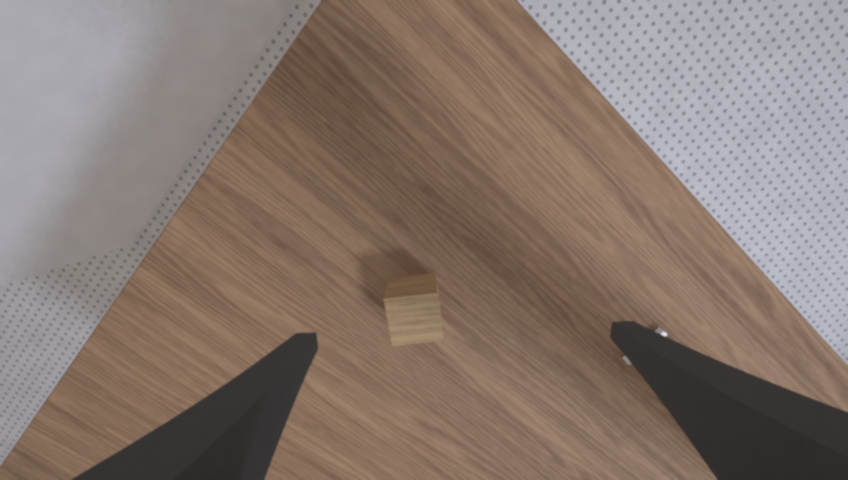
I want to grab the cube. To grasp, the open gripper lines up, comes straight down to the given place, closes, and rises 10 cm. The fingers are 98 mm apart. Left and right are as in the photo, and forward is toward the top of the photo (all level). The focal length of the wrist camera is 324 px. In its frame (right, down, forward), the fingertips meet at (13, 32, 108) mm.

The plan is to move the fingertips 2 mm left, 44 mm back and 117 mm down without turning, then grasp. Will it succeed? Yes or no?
Yes

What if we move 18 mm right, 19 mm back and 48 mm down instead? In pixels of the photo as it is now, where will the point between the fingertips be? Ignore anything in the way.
(487, 315)

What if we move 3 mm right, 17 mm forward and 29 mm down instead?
(463, 258)
